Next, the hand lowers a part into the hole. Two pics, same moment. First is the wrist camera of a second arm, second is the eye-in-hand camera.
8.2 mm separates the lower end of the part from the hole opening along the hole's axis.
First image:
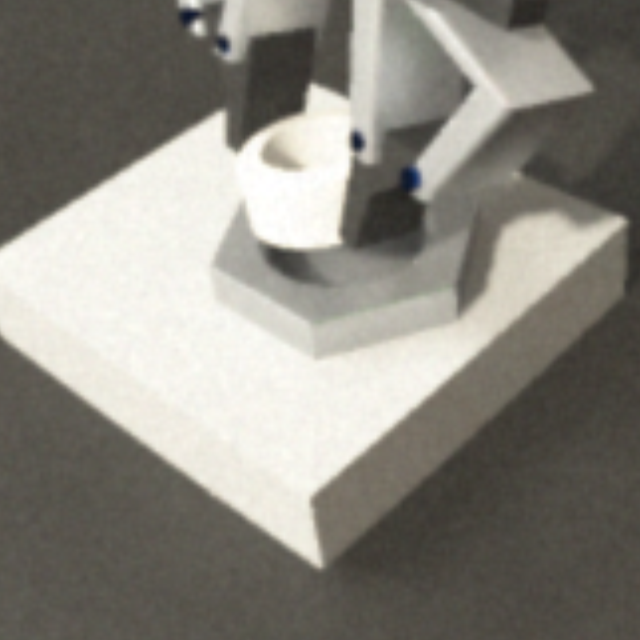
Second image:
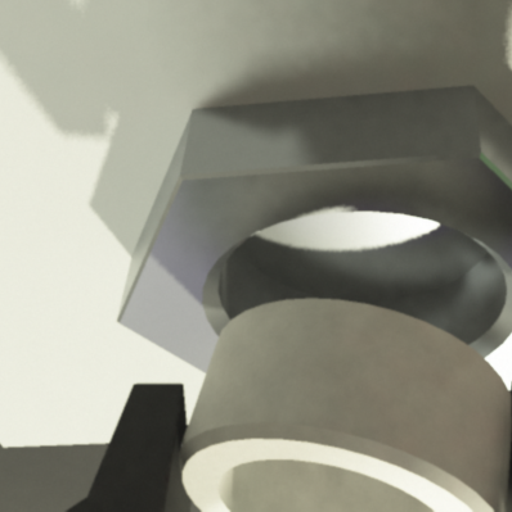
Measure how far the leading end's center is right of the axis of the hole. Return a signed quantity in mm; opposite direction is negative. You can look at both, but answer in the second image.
-0.1
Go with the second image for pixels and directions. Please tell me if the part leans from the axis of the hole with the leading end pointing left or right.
right
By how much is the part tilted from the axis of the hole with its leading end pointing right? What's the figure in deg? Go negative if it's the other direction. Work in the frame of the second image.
11
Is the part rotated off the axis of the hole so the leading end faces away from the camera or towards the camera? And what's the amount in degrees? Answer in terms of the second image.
away, 1°
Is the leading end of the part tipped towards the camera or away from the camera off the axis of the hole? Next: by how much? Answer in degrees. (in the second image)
away, 1°
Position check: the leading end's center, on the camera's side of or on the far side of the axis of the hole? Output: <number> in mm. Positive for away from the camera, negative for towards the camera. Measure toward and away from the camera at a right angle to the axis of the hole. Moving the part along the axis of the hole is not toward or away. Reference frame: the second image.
2.6
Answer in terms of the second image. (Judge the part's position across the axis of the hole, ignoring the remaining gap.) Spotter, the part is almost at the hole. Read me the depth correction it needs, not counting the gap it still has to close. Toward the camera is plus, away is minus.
+2.6 mm
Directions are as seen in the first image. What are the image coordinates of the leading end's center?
[331, 204]
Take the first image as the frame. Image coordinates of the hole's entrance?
[345, 230]
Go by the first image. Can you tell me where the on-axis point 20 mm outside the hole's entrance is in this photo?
[336, 152]
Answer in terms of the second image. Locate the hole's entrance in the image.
[361, 310]
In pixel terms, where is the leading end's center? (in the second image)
[360, 386]
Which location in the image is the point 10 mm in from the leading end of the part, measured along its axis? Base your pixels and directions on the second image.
[342, 475]
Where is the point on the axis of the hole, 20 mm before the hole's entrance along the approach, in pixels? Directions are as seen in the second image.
[360, 484]
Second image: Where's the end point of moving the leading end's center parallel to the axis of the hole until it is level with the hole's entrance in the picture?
[360, 321]
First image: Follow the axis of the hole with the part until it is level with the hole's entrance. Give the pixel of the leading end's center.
[335, 235]
